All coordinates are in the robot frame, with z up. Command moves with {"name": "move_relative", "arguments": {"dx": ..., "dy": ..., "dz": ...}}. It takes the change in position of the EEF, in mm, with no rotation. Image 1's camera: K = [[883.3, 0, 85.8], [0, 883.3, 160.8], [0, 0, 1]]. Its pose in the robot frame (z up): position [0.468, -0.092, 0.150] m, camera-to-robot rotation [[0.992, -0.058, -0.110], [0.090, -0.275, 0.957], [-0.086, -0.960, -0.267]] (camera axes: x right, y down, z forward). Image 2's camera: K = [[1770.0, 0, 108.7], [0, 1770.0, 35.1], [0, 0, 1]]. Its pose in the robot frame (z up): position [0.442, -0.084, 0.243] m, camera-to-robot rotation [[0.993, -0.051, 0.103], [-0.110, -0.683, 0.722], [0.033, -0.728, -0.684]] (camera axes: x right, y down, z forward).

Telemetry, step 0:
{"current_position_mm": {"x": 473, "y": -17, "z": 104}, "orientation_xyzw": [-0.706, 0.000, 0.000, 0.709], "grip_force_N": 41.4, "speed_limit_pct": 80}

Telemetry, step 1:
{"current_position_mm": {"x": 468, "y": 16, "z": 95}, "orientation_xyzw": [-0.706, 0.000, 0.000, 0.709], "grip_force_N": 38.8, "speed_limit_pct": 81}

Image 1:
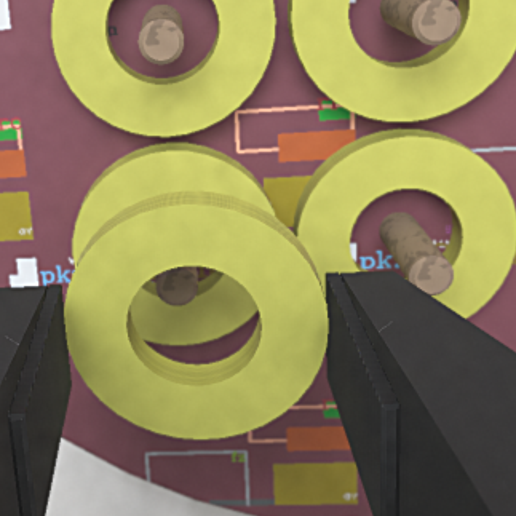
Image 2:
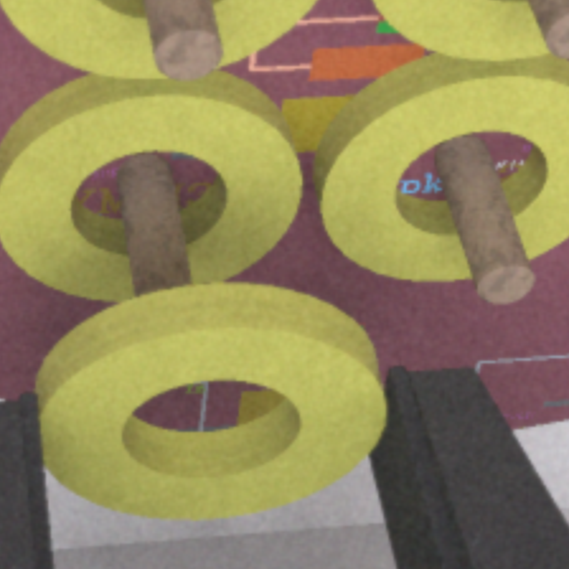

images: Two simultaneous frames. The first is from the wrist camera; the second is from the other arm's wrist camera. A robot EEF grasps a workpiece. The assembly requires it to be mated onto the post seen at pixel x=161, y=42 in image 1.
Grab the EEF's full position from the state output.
{"x": 468, "y": 16, "z": 95}

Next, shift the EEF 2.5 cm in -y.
{"name": "move_relative", "arguments": {"dx": 0, "dy": -25, "dz": 0}}

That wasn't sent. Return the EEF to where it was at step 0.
{"name": "move_relative", "arguments": {"dx": 5, "dy": -33, "dz": 9}}

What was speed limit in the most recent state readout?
81%

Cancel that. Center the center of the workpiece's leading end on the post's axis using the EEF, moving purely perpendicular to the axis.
{"name": "move_relative", "arguments": {"dx": -2, "dy": 0, "dz": 35}}
